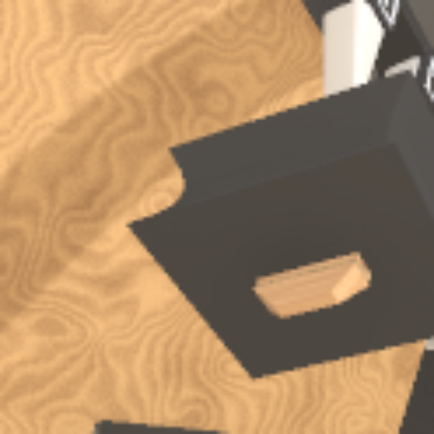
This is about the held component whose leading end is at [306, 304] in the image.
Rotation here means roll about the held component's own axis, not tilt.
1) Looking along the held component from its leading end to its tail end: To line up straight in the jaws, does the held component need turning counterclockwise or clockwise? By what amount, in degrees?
counterclockwise, 5°
